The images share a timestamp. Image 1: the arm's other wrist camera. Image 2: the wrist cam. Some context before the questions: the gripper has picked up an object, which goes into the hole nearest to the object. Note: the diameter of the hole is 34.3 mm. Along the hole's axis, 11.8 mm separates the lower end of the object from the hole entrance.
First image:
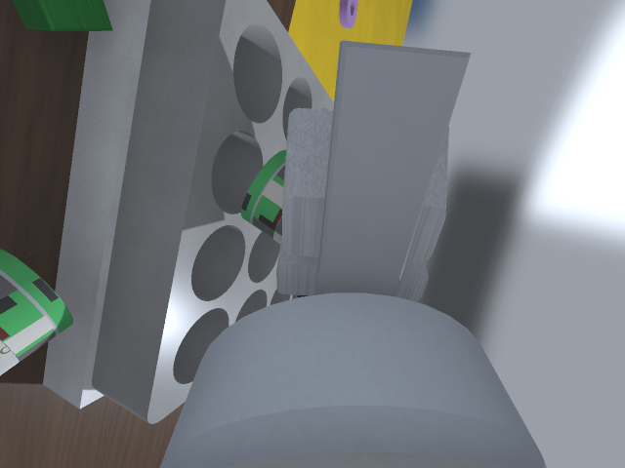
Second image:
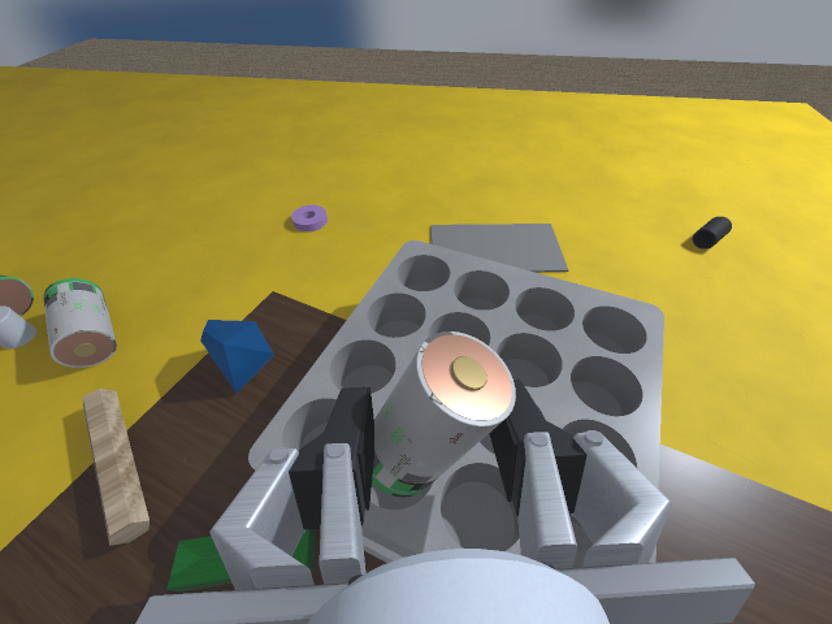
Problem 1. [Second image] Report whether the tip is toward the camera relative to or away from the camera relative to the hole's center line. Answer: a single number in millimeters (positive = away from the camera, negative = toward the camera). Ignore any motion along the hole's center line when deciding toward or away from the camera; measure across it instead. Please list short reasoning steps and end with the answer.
The second image: tip at [400, 454], hole at [396, 466]
The first image: tip at [265, 185], hole at [240, 174]
Let g be the gap along the axis, d the offset away from the second image's camera, and s the offset to the right in the second image
s ≈ 2.3 mm
In the second image it looks 4.1 mm out along the axis: 0.33 g + 0.94 d - 0.02 s = 4.1
In the first image it looks 10.6 mm out along the axis: 0.82 g + 0.47 d + 0.33 s = 10.6
Solving: g = 11.9 mm, d = 0.2 mm
Answer: 0.2
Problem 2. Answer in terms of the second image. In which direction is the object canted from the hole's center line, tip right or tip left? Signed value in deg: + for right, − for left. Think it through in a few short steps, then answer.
Tip at [400, 454]
50 mm back along its center line: [452, 392]
If it were straight, that would be at [390, 393]
The difference has a component of 61.9 px right
At about 3.19 px/mm, that's 61.9 / 3.19 = 19.4 mm
Its rear end leans asin(19.4 / 50) = 23° that way, so its tip points left
Answer: -23
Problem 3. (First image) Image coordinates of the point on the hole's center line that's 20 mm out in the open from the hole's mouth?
[282, 184]
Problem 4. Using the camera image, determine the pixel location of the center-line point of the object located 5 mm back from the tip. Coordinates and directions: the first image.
[276, 191]
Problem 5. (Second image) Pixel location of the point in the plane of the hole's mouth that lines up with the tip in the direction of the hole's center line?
[401, 464]
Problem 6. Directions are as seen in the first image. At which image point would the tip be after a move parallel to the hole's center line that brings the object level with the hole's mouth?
[241, 178]
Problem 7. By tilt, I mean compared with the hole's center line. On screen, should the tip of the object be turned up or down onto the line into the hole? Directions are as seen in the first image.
down
